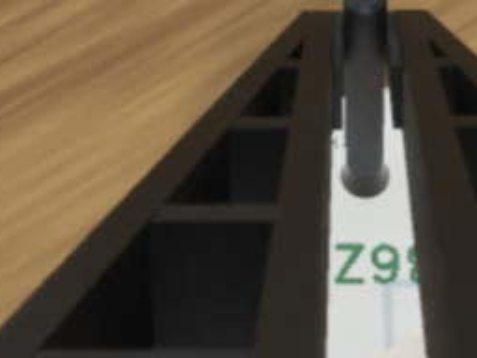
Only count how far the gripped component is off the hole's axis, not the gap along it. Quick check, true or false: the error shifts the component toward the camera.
True

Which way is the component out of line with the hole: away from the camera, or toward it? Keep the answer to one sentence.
It is out of line toward the camera.
